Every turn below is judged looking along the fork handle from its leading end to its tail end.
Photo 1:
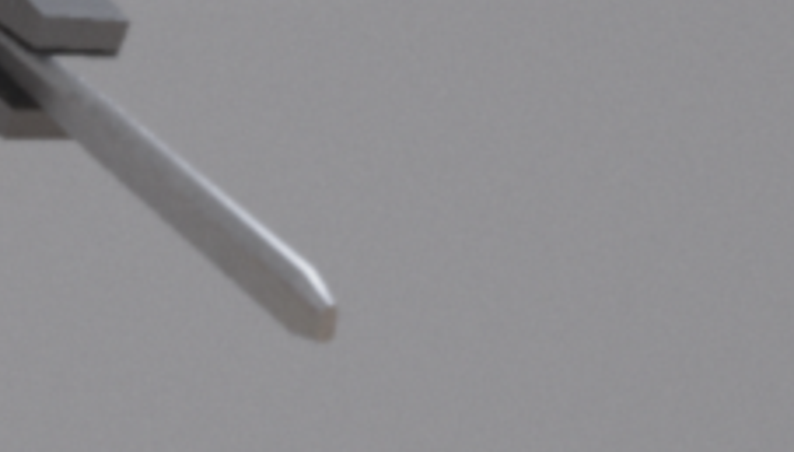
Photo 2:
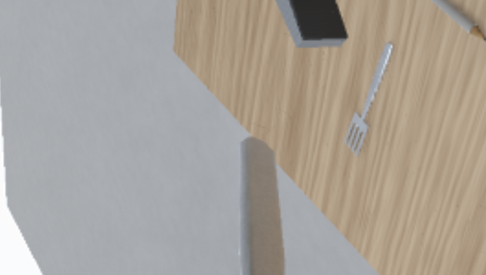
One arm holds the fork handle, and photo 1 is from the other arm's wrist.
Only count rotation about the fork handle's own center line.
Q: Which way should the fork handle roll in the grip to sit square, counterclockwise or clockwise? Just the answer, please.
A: clockwise
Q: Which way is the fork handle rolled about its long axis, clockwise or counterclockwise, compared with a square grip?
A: counterclockwise
